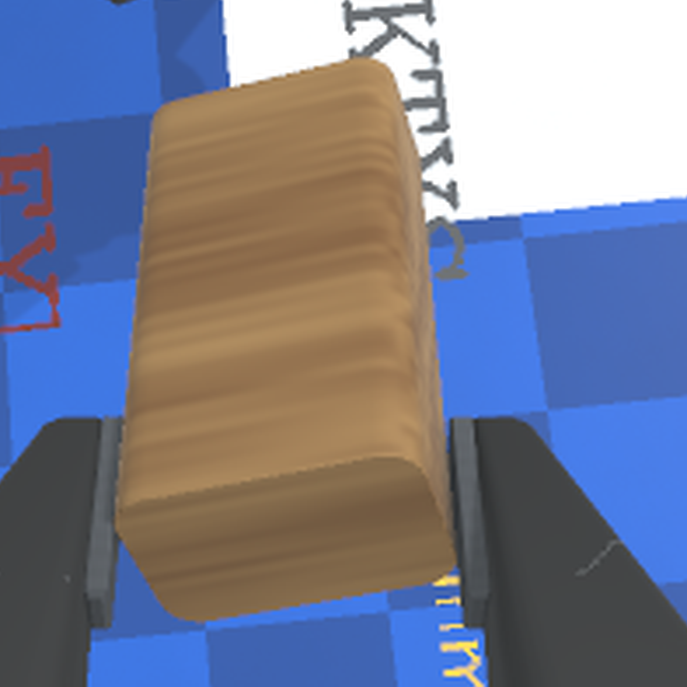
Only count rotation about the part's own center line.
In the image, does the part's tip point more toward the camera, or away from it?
away

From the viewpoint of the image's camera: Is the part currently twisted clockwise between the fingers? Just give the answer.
no
